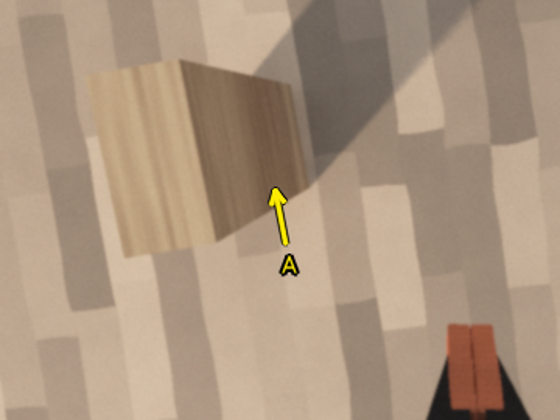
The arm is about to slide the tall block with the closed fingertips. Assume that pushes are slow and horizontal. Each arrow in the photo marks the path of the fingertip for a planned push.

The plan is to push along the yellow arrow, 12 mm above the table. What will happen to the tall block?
It slides along with almost no turn.
